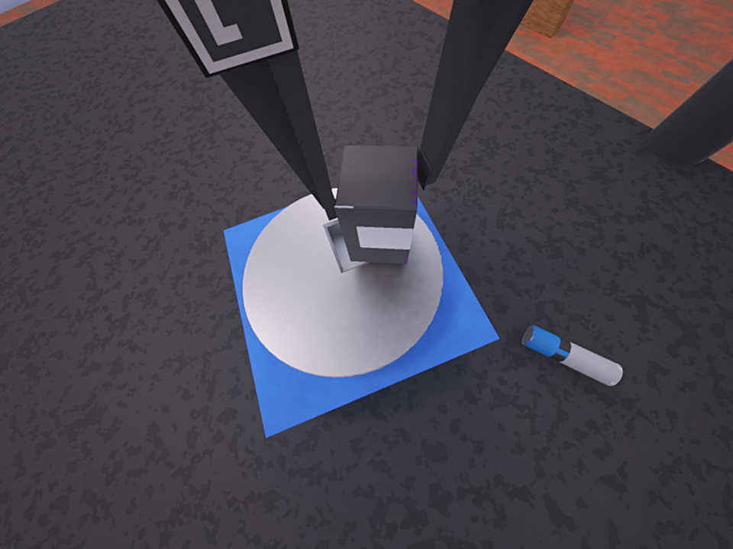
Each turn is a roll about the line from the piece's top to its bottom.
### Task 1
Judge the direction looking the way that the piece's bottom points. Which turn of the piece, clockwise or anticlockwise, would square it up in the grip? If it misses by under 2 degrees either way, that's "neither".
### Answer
Anticlockwise
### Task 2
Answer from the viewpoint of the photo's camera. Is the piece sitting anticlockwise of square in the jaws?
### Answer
No
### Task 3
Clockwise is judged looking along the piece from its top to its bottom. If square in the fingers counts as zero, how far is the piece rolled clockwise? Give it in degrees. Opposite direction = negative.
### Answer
26
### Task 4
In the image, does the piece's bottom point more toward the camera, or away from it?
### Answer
Away
